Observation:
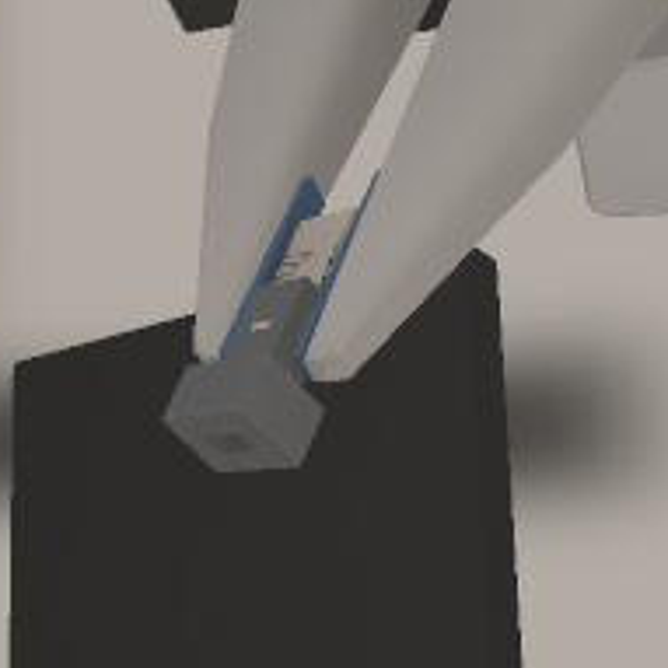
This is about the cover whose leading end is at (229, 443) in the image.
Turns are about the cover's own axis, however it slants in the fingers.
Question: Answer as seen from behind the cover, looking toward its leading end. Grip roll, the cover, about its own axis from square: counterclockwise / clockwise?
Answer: clockwise
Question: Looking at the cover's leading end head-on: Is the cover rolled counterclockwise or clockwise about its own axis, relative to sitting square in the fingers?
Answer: counterclockwise
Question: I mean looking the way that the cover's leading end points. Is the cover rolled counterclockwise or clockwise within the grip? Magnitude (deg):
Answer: clockwise, 14°
